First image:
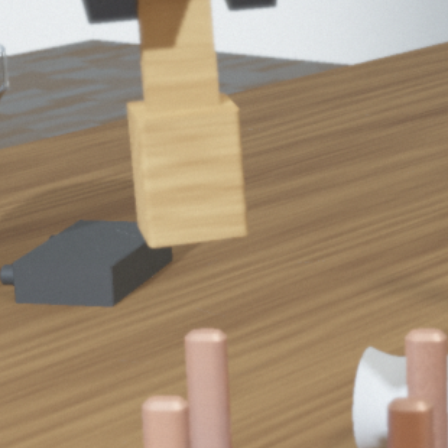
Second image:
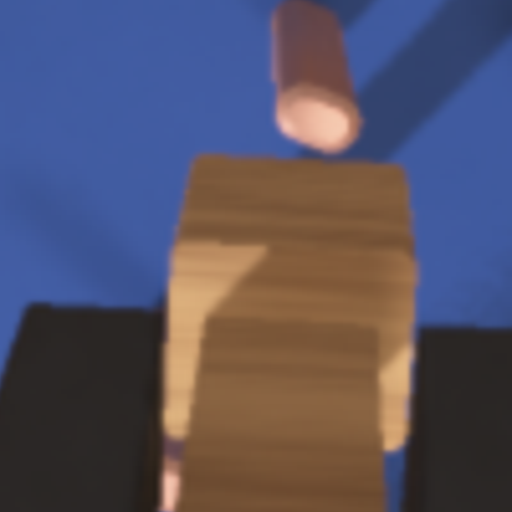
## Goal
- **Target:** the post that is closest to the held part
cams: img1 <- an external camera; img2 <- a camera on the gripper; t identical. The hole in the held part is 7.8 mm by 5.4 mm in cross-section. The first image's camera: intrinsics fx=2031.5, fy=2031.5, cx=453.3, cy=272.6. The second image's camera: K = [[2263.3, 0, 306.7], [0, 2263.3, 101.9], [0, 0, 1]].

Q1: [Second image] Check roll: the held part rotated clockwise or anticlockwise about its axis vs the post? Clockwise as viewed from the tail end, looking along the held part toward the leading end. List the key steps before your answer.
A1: Across its leading end, its midline runs from (187, 240) to (402, 251)
Matched to the post, that would run from (195, 205) to (393, 286)
So it's rolled about 20° anticlockwise
So: anticlockwise
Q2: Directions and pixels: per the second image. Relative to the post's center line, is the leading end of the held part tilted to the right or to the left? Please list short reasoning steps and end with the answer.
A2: Leading end at (295, 245)
30 mm back along its center line: (287, 389)
If it were straight, that would be at (304, 372)
The difference has a component of 16.7 px to the left
At about 14.86 px/mm, that's 16.7 / 14.86 = 1.1 mm
Its tail end leans asin(1.1 / 30) = 2° that way, so its leading end points to the right
So: right
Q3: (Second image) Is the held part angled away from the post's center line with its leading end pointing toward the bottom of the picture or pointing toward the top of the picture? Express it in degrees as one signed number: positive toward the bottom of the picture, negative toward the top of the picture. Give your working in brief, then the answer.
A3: Leading end at (295, 245)
30 mm back along its center line: (287, 389)
If it were straight, that would be at (304, 372)
The difference has a component of 16.5 px toward the bottom of the picture
At about 14.08 px/mm, that's 16.5 / 14.08 = 1.2 mm
Its tail end leans asin(1.2 / 30) = 2° that way, so its leading end points toward the top of the picture
So: -2
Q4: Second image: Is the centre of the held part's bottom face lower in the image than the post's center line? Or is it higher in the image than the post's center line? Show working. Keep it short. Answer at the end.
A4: Leading end at (295, 245), post at (318, 120)
Gap along the axis ≈ 20.1 mm
Pushed straight on, it lands at (290, 181)
Its miss has a component of 60.7 px toward the bottom of the picture
Scale that way ≈ 10.96 px/mm
Offset = 60.7 / 10.96 = 5.5 mm
So: lower
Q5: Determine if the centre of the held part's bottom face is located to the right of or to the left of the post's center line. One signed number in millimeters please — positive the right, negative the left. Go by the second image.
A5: -2.5
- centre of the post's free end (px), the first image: (205, 331)
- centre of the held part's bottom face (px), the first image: (192, 231)
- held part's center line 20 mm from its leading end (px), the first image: (183, 119)
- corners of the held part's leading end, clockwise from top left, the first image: (137, 226), (233, 214), (249, 236), (150, 249)
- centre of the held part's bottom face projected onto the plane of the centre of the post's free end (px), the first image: (198, 341)
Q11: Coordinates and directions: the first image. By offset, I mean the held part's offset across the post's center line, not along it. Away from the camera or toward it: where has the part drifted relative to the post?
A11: Toward it
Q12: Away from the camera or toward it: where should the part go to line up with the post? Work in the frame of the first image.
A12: Away from it
